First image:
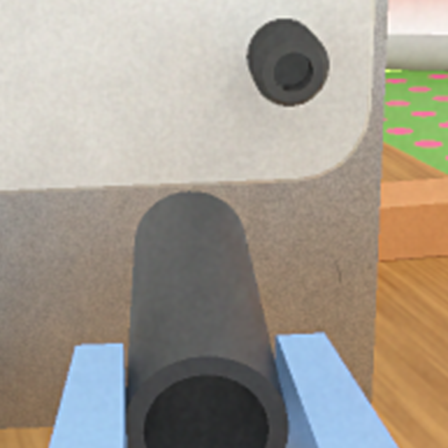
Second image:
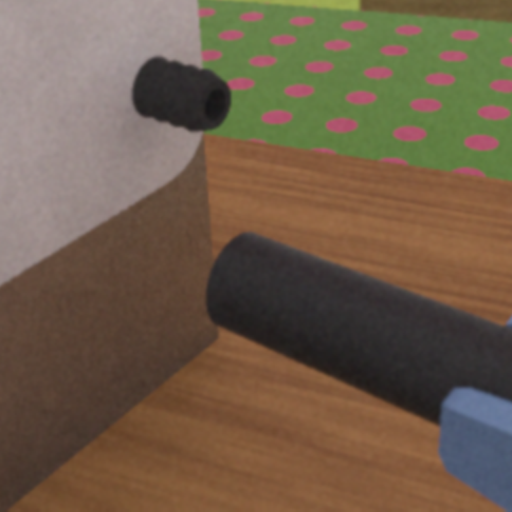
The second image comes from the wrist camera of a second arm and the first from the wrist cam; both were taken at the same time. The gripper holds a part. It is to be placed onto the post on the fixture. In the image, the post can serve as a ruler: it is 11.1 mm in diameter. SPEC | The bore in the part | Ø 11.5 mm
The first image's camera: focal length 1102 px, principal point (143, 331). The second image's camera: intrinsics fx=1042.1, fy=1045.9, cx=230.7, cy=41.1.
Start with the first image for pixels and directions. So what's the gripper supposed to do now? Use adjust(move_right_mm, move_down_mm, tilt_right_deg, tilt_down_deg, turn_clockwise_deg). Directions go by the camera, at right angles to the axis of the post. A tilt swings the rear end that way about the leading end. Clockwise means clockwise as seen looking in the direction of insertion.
adjust(14.6, -20.2, 0, 0, 0)
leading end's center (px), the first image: (190, 244)
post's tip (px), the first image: (293, 72)
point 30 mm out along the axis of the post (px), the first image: (323, 119)
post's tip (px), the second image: (215, 104)
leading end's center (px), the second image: (235, 278)
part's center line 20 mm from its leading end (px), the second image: (345, 324)
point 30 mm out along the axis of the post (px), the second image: (369, 149)
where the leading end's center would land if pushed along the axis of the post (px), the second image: (162, 248)
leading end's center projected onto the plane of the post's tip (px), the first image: (187, 210)
